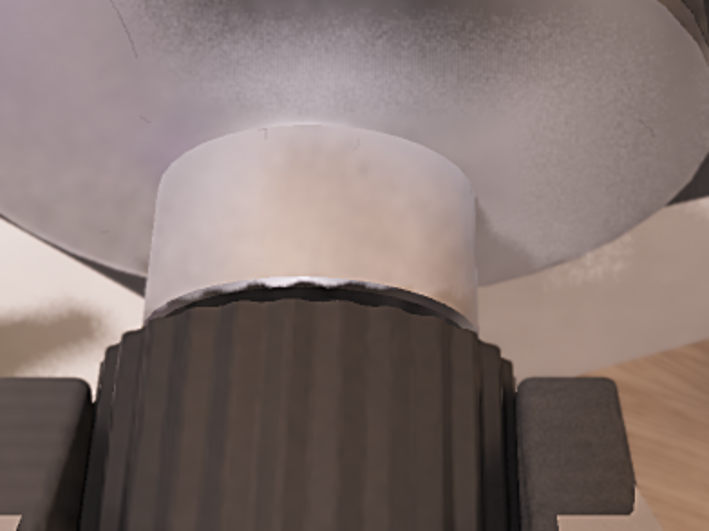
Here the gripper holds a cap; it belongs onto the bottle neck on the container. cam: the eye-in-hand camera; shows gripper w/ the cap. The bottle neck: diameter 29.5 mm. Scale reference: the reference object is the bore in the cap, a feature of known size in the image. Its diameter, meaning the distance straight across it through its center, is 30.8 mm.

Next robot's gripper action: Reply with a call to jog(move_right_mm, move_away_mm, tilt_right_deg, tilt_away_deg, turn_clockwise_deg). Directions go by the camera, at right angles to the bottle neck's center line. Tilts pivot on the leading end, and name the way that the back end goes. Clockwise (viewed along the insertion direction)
jog(0.0, 0.5, 0, 0, 0)
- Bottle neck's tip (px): (310,351)
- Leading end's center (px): (309,379)
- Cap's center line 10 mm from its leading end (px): (303,500)
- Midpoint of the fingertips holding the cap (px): (307,435)
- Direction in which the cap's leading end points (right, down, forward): [0.00, -0.81, 0.58]
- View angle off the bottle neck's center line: 69.7 degrees
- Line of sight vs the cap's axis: 70.7 degrees
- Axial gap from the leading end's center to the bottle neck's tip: 2.7 mm
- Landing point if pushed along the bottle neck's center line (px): (310,349)
